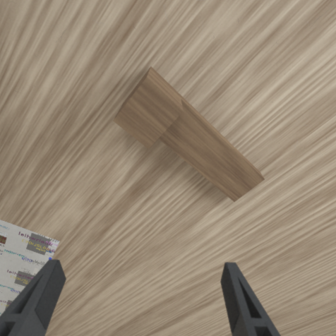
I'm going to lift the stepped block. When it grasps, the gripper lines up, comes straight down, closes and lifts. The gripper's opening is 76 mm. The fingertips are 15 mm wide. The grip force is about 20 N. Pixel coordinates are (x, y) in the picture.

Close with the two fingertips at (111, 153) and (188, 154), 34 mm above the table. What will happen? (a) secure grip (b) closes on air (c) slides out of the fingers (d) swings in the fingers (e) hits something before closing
b
